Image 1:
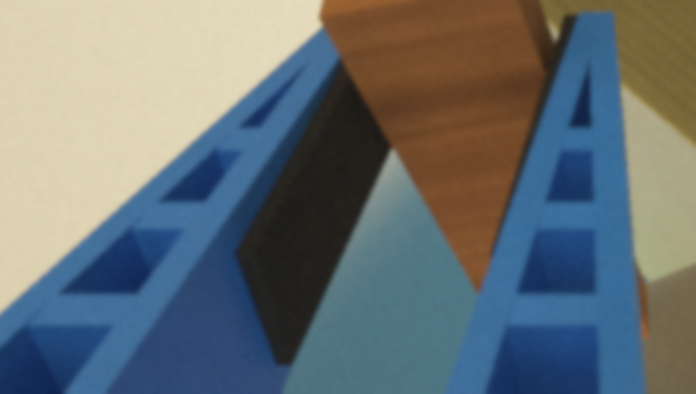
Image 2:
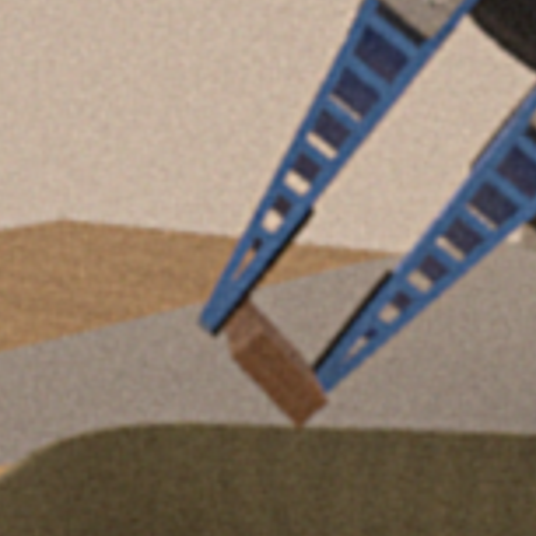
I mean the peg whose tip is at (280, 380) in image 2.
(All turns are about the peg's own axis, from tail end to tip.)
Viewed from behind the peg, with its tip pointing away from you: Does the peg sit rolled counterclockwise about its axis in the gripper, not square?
yes
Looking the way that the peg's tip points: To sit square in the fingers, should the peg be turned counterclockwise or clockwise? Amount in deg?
9° clockwise
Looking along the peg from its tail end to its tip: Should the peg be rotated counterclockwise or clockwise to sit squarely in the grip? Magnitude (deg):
9° clockwise
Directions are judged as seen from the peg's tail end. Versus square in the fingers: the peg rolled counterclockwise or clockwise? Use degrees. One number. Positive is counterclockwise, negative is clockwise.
9
